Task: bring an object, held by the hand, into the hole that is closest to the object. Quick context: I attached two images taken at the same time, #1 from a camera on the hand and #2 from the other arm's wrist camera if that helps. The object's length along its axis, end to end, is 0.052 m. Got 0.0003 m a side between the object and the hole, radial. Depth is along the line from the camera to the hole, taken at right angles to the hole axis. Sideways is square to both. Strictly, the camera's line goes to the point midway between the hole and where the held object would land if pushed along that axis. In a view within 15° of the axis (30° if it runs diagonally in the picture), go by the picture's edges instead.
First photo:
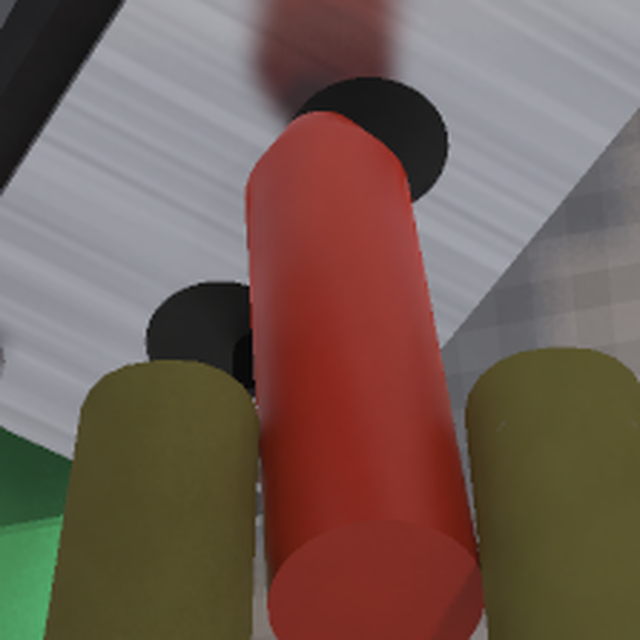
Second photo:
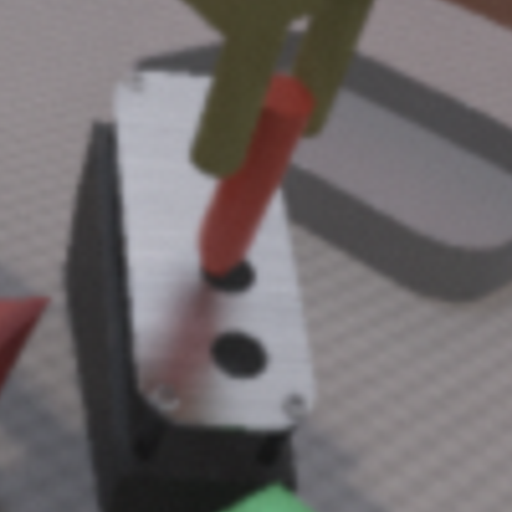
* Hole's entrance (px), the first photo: (367, 147)
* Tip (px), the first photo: (320, 147)
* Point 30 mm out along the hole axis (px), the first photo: (381, 371)
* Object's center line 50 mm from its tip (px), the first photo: (374, 582)
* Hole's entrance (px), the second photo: (228, 271)
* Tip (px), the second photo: (213, 262)
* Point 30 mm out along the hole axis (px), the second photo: (263, 183)
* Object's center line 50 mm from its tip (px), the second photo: (282, 100)
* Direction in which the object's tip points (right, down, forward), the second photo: [-0.15, 0.56, 0.81]
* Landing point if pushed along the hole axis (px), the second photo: (210, 271)
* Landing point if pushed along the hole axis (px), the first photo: (320, 128)

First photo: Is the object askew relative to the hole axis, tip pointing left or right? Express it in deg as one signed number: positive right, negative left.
-3

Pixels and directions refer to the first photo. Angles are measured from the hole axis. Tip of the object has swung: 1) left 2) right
1

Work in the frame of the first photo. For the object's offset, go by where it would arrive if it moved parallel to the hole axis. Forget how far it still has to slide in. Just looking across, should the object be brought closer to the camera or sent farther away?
farther away

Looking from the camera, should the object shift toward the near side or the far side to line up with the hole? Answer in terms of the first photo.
Far side

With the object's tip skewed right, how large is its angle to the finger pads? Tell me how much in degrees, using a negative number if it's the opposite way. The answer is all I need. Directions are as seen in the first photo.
-3
